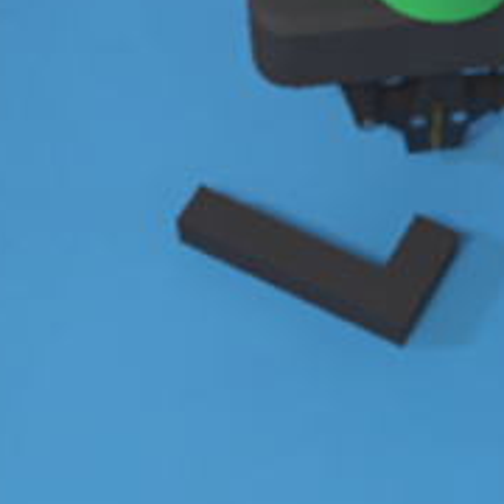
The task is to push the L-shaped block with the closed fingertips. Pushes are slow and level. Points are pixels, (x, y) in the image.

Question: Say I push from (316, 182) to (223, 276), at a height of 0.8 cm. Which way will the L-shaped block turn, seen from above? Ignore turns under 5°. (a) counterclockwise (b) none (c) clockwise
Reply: a
